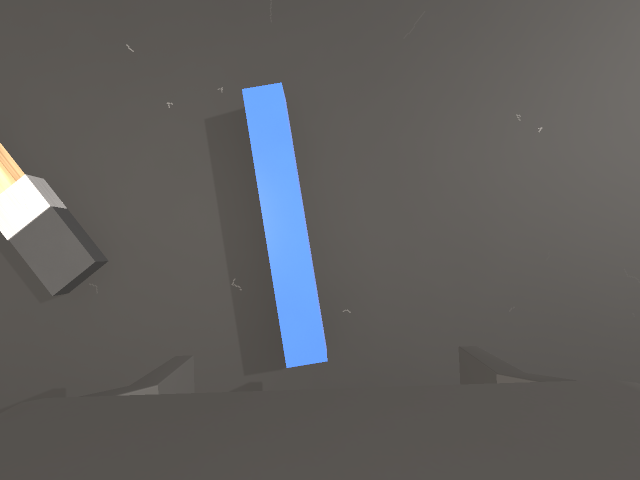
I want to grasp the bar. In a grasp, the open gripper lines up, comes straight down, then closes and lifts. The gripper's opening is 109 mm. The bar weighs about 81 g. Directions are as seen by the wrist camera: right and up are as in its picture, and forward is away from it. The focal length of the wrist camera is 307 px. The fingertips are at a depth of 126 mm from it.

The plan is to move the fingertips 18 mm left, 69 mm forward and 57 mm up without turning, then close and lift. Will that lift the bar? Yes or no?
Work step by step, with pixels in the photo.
Open fingertips: (209, 240) and (381, 234)
Their height above the table: 9 mm
Way in: clear.
The fingers overlap it by 13 mm from their tips.
Width at the pads: 26 mm
Once gripped, the pads press on it head-on.
Weight: about 81 g
Center of mass: (286, 224), 8 mm horizontally from the middle of where it's gripped
The pads can hold that.
Answer: Yes
